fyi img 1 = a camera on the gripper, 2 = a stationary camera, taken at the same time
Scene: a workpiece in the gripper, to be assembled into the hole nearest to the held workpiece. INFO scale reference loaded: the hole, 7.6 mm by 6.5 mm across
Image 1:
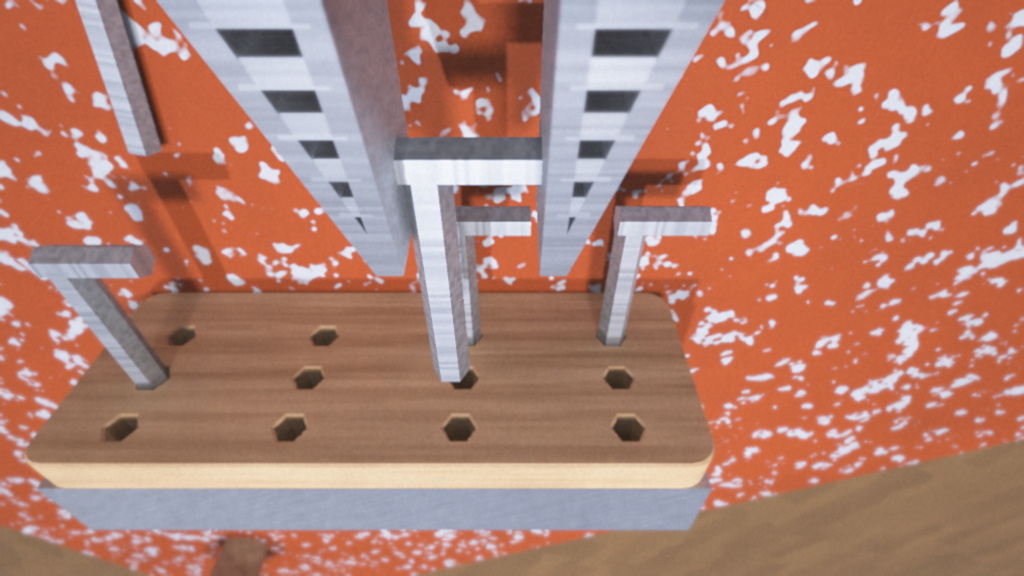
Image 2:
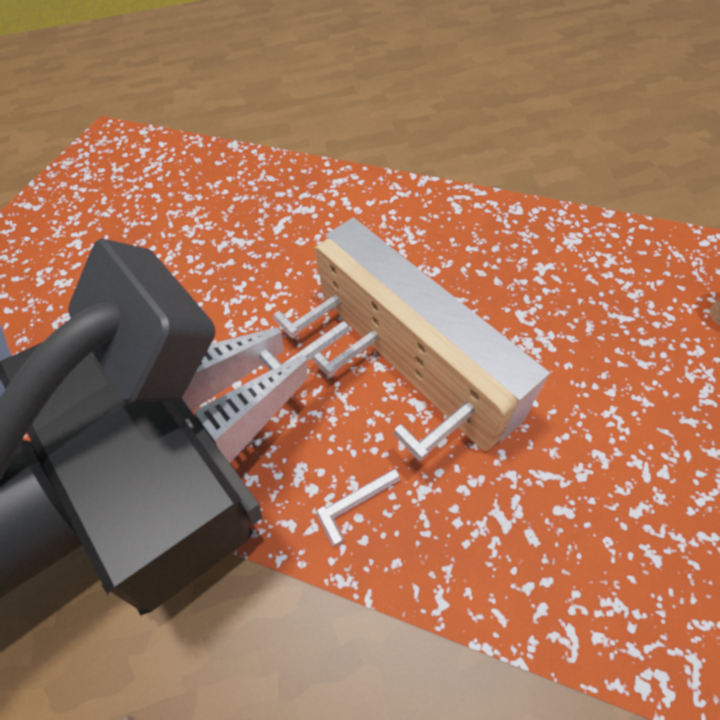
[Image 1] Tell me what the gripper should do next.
It's lined up and straight, so guide it straight in.
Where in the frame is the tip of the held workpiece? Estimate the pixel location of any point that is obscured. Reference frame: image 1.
(452, 370)
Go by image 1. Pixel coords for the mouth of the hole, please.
(459, 427)
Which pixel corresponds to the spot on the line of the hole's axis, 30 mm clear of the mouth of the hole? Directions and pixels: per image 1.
(448, 340)
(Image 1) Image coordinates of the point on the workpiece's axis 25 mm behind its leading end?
(440, 277)
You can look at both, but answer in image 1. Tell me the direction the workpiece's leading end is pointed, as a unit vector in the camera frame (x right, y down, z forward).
[0.00, 0.74, 0.67]
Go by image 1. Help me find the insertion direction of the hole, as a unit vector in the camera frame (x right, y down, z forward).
[0.00, 0.74, 0.67]
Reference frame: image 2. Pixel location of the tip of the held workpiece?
(346, 326)
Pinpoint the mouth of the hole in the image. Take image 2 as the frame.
(374, 307)
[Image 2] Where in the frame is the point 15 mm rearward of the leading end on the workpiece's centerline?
(326, 340)
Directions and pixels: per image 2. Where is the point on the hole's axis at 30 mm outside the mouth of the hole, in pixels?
(334, 335)
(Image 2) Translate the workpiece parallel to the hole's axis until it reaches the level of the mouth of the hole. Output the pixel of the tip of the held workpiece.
(374, 306)
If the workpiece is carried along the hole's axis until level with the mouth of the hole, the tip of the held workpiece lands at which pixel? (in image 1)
(459, 427)
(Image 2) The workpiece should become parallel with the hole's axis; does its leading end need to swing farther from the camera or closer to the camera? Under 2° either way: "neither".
neither
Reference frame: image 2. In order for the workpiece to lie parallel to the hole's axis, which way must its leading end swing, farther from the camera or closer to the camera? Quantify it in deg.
0°
